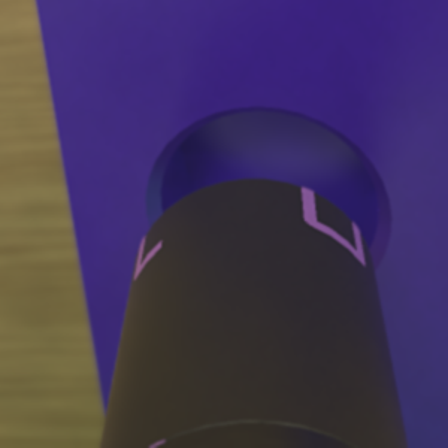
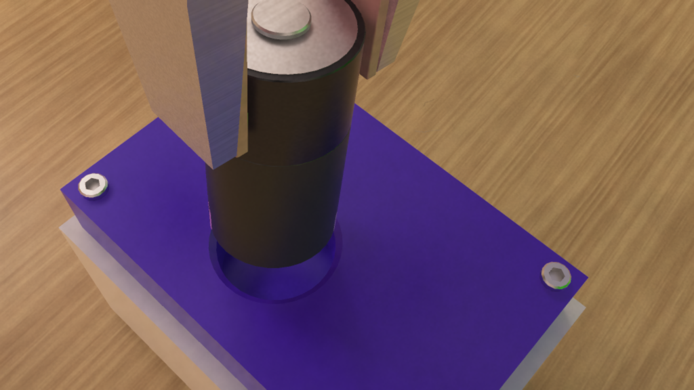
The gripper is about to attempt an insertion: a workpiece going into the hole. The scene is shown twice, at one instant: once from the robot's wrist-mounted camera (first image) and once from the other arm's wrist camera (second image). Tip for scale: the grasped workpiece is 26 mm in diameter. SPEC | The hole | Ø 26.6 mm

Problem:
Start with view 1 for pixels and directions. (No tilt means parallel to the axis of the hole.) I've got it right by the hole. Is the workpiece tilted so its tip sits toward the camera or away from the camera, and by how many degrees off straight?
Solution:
Tip away from the camera, 4°
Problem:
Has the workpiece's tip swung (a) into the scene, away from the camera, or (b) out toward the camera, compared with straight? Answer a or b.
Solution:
a
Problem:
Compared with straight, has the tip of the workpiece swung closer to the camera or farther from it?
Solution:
farther
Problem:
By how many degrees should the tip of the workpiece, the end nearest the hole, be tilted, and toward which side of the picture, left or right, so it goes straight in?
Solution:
7° to the right
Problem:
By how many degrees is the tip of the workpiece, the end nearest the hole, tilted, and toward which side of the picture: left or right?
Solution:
7° to the left
